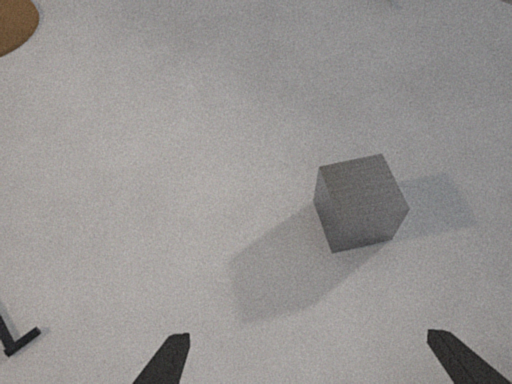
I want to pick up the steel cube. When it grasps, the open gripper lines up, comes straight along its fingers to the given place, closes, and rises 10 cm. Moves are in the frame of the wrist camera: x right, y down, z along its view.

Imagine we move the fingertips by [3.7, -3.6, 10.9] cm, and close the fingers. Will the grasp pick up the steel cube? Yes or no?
Yes

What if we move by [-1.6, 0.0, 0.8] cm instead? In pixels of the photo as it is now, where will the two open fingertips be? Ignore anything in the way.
[139, 329] and [359, 325]

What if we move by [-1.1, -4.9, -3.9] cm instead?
[91, 137] and [462, 127]

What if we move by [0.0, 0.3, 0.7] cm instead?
[195, 340] and [416, 336]

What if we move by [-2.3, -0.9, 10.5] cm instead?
[179, 249] and [297, 247]

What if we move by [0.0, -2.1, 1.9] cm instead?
[200, 250] and [399, 246]

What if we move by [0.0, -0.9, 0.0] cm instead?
[190, 305] and [426, 301]
